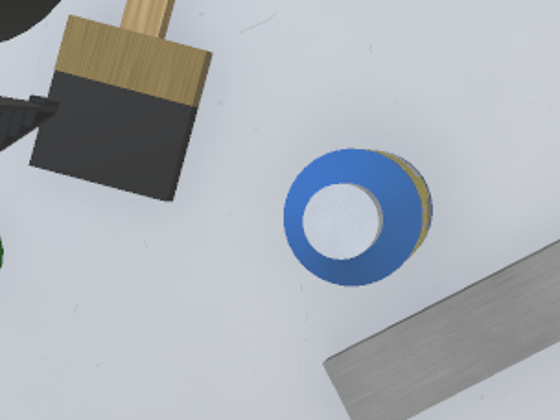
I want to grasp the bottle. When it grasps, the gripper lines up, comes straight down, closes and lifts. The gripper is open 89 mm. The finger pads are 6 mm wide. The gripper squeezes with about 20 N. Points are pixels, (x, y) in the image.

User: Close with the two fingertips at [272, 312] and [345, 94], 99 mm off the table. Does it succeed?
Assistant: No.
